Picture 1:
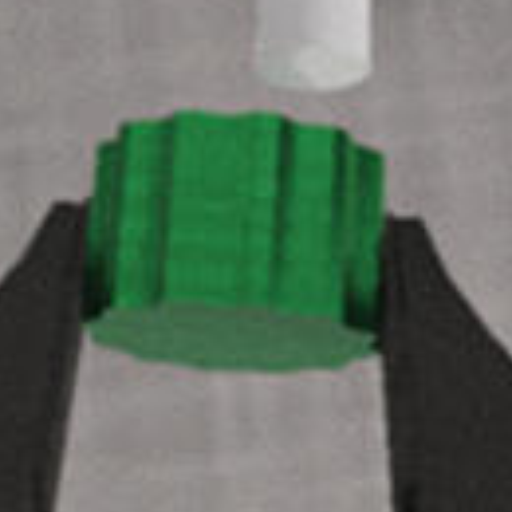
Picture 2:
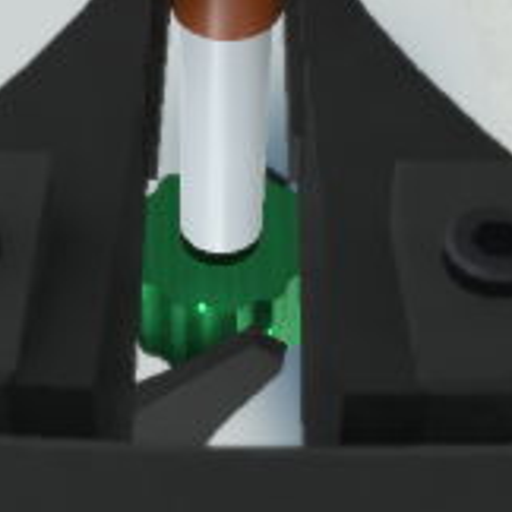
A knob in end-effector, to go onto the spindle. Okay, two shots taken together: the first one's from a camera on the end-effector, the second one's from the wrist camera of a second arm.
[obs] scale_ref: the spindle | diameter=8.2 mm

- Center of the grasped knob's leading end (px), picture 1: (242, 162)
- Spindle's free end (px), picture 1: (312, 69)
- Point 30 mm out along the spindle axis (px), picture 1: (312, 477)
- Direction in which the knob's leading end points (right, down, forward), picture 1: [0.07, -0.96, 0.28]
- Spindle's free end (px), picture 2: (221, 222)
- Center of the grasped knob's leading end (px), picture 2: (220, 235)
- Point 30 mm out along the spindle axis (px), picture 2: (216, 397)
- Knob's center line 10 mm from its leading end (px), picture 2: (218, 291)
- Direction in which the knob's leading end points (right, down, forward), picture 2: [0.02, -0.78, -0.63]
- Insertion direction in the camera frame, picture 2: [0.02, -0.81, -0.59]
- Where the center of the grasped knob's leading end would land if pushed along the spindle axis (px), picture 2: (221, 186)
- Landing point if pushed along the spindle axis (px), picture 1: (243, 66)
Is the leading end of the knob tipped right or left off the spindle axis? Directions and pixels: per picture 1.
Right
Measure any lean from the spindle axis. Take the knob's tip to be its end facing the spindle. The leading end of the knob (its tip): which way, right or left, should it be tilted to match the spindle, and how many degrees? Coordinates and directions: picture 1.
Left, 3°
